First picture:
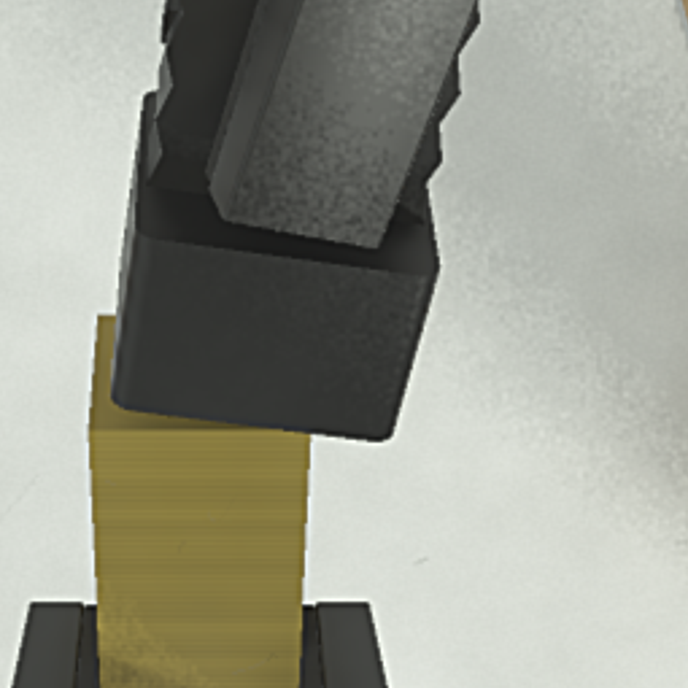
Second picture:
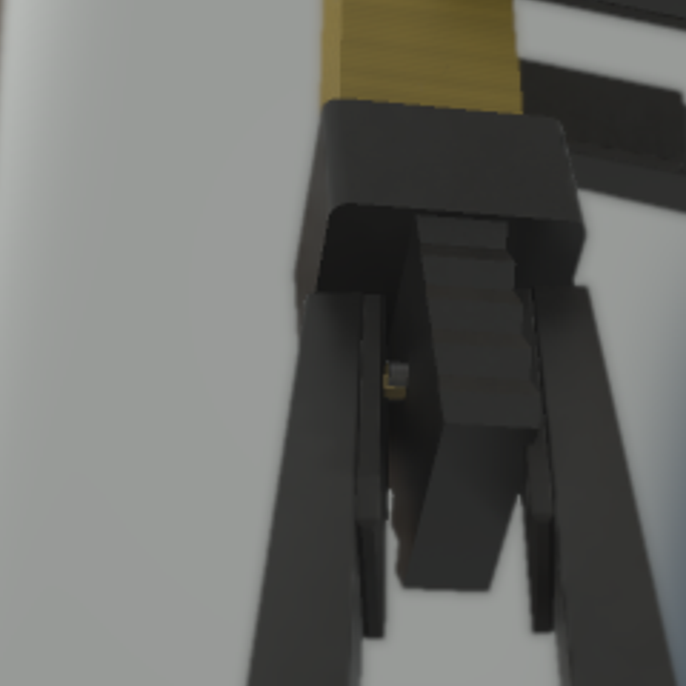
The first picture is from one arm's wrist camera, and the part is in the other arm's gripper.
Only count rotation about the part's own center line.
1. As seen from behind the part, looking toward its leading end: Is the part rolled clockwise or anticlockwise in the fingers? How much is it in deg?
clockwise, 12 degrees

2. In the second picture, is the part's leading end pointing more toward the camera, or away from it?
away
